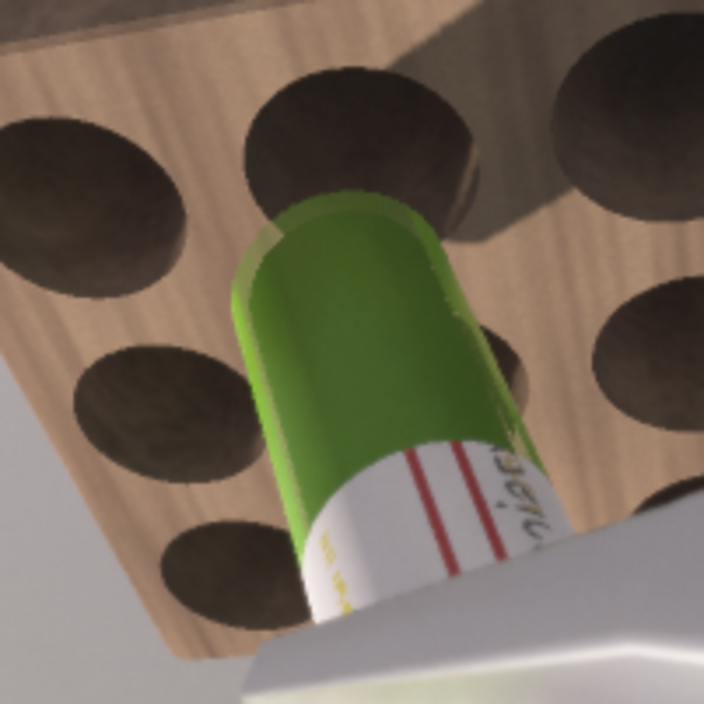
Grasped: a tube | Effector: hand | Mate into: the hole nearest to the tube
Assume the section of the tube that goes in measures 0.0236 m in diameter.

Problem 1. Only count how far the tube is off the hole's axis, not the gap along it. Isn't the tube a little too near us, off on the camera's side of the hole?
No
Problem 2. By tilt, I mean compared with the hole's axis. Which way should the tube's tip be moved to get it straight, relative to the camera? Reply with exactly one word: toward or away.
toward
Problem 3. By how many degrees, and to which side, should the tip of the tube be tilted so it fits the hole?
15° to the right
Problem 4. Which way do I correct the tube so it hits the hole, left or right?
right
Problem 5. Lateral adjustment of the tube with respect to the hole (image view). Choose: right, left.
Right
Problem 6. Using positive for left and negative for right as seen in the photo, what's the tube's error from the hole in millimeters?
+0.6 mm
